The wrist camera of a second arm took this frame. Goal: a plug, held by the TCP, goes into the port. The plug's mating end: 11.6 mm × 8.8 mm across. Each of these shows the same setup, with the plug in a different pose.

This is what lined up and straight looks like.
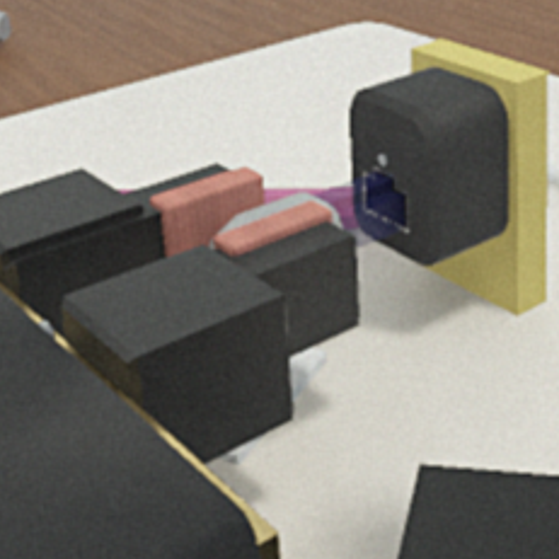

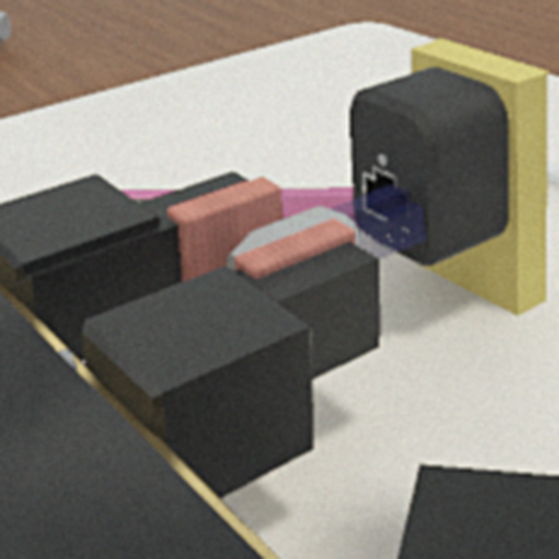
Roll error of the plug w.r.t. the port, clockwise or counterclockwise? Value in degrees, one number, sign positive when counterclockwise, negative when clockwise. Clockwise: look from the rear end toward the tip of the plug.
+6
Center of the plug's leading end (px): (404, 215)

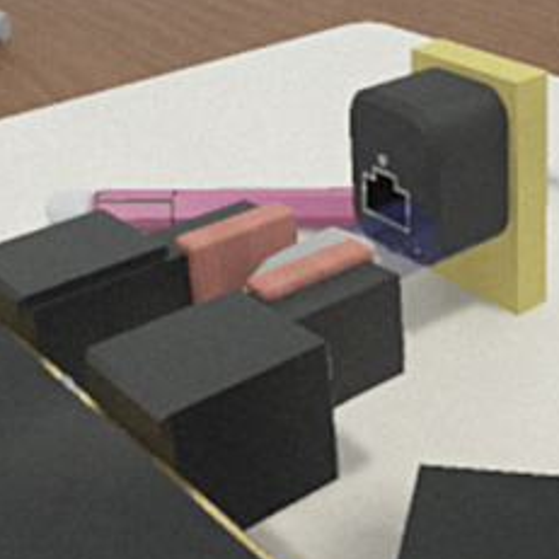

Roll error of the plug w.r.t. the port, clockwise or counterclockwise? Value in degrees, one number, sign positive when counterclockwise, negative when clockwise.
+2
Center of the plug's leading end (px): (416, 230)

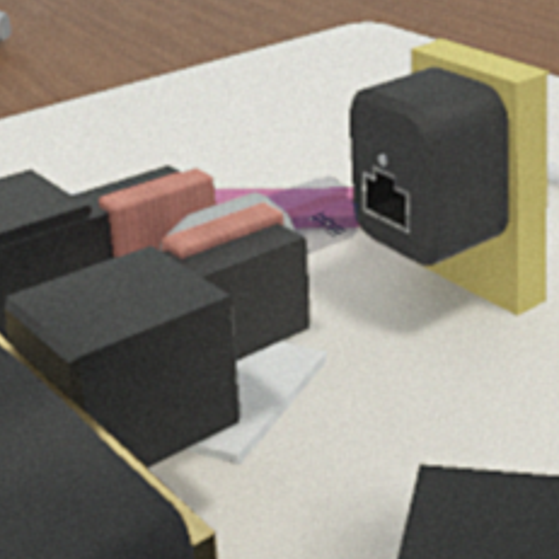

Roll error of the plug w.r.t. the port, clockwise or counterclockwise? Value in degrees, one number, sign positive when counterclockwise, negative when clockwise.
-10
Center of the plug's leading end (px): (338, 205)
